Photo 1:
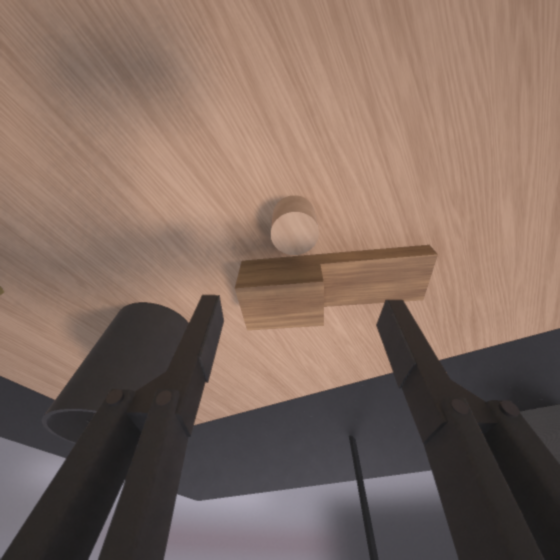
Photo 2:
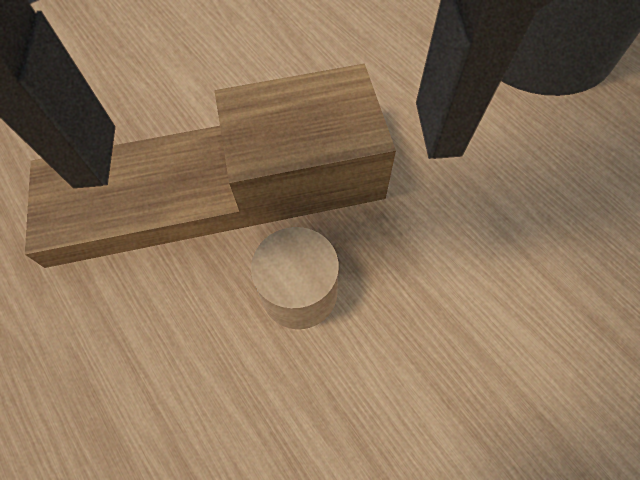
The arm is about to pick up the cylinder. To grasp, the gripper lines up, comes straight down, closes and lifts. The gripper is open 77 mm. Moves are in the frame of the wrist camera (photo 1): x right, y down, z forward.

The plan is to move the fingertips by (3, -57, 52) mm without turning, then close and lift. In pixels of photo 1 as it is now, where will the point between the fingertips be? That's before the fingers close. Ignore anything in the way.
(298, 219)

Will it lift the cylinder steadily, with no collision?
Yes.

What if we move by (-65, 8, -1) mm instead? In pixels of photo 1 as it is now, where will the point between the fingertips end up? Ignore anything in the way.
(166, 326)

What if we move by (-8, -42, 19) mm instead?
(283, 231)

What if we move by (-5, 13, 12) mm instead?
(290, 331)

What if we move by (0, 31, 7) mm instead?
(299, 368)
